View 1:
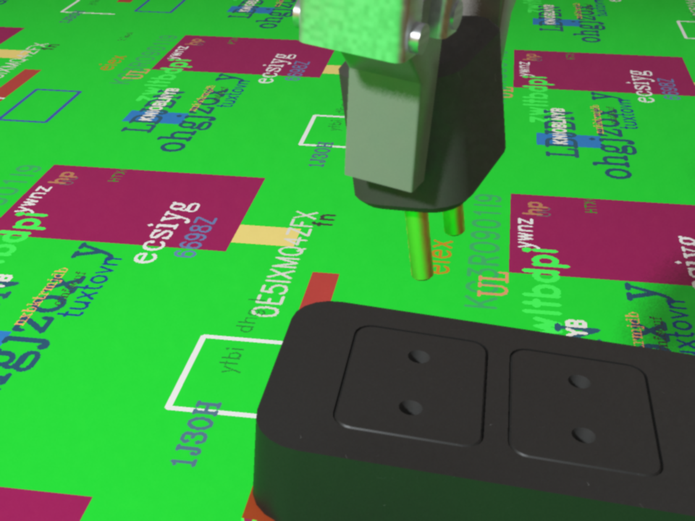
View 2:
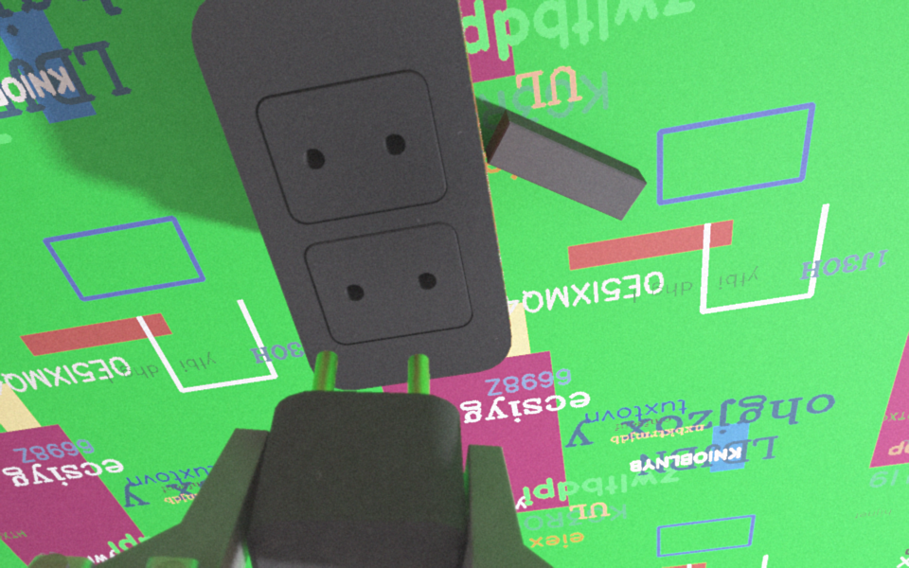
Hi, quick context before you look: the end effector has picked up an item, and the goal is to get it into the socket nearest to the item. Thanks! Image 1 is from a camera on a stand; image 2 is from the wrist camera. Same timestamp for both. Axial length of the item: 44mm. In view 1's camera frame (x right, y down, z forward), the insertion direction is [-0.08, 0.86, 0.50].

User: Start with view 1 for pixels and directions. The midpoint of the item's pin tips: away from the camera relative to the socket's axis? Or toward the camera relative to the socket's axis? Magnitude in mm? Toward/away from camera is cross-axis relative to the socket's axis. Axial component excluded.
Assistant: away, 0.5 mm

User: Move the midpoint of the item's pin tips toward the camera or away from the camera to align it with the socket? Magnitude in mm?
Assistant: toward, 0.5 mm

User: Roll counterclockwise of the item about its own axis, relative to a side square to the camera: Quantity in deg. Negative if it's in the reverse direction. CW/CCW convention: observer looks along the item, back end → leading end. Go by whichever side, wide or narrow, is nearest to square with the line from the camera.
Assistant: -22

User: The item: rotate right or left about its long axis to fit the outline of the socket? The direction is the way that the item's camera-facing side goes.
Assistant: right

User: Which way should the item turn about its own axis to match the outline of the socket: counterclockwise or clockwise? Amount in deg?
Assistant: counterclockwise, 16°

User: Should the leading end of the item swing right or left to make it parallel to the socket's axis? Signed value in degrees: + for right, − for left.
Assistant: -12

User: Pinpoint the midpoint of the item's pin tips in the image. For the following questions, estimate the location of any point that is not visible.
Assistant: (439,253)

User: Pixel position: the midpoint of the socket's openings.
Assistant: (414,381)

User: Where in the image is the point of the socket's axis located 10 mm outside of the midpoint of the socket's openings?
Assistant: (420,343)

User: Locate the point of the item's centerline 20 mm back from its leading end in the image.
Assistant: (431,163)

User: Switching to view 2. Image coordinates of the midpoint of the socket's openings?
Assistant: (390,287)

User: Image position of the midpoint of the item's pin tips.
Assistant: (373,357)

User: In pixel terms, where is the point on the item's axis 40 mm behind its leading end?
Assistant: (360,540)

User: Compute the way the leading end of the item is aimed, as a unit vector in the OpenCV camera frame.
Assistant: [-0.05, -0.65, 0.76]

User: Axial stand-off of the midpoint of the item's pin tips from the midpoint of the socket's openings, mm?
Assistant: 32.0 mm

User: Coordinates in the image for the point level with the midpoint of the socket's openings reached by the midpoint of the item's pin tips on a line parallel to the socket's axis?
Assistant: (387,283)

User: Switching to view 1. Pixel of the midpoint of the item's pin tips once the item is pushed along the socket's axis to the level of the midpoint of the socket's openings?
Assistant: (421,380)
